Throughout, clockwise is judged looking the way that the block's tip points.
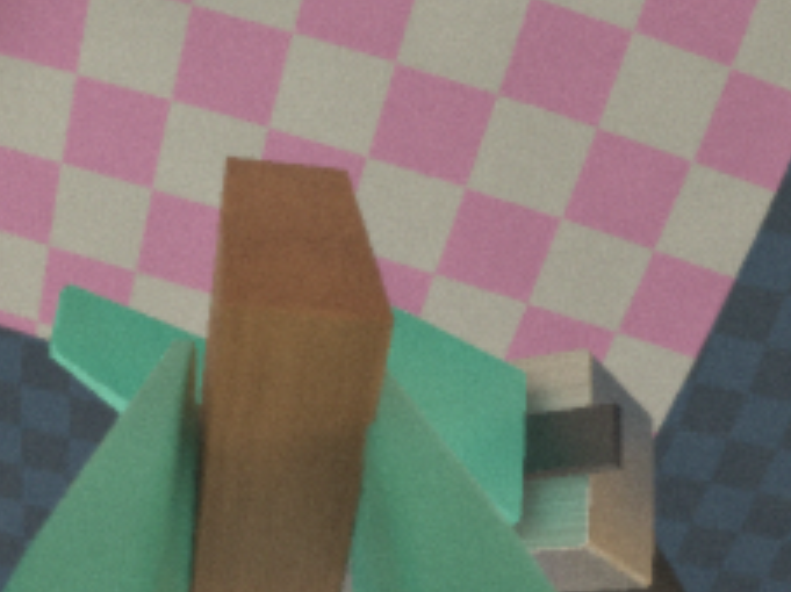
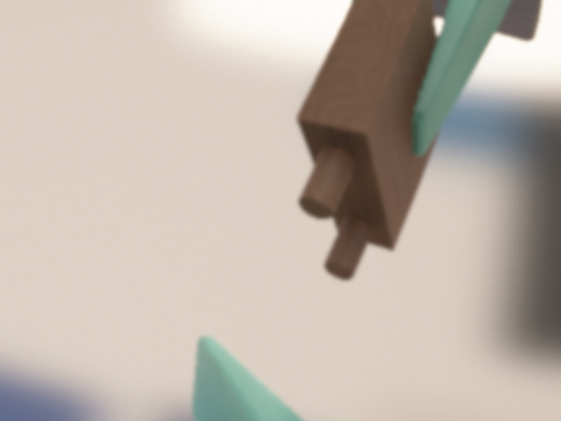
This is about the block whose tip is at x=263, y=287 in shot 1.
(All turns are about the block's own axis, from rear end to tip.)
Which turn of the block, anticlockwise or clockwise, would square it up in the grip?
anticlockwise
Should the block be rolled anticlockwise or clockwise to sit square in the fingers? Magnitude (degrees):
anticlockwise, 7°
